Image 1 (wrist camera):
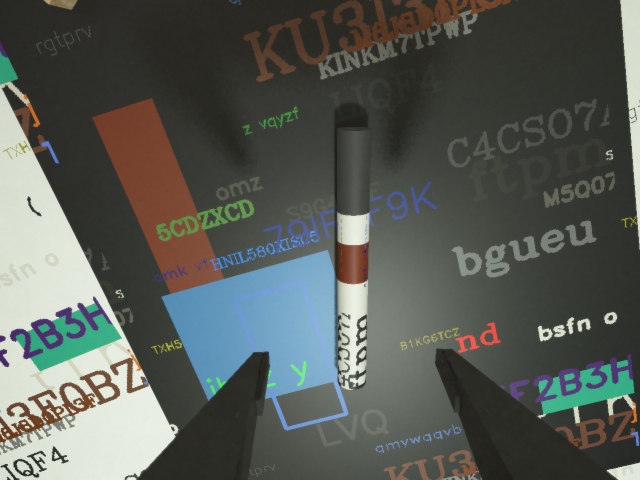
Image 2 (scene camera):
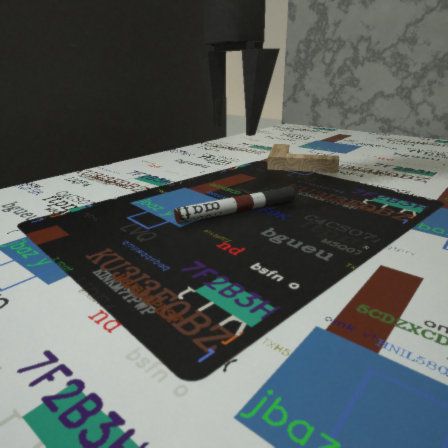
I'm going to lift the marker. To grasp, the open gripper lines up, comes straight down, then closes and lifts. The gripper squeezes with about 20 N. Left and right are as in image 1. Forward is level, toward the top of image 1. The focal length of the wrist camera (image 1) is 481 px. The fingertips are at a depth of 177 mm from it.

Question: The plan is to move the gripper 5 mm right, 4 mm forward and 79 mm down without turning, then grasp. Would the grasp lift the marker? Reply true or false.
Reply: true
